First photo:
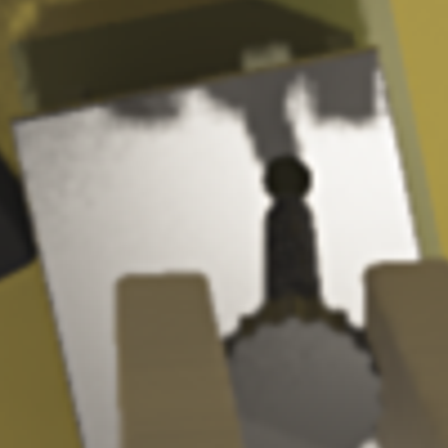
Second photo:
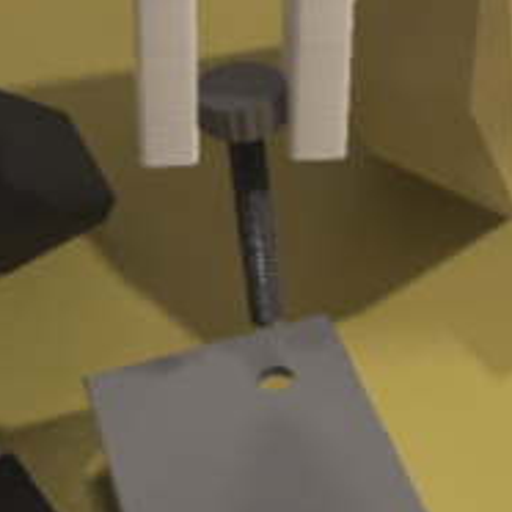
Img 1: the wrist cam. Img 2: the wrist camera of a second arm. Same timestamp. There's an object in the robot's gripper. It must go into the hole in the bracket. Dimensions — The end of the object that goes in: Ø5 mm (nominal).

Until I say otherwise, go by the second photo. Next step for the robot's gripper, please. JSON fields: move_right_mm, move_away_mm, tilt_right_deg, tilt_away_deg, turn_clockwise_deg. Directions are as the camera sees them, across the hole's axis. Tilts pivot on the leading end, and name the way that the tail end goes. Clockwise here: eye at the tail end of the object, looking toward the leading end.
{"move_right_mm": 0.0, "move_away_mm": 0.0, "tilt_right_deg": 0, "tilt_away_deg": 0, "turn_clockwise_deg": 0}
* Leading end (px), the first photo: (289, 219)
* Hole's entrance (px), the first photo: (287, 180)
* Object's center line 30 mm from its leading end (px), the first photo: (296, 354)
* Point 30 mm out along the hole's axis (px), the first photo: (293, 297)
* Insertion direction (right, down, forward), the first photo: [0.04, -0.09, 0.99]
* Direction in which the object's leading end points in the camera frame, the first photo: [0.04, -0.09, 0.99]
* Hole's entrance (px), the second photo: (274, 378)
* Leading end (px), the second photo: (267, 317)
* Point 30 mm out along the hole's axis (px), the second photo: (254, 209)
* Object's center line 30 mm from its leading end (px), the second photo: (245, 138)
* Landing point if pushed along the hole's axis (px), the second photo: (274, 378)
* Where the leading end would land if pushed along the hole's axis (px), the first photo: (287, 180)
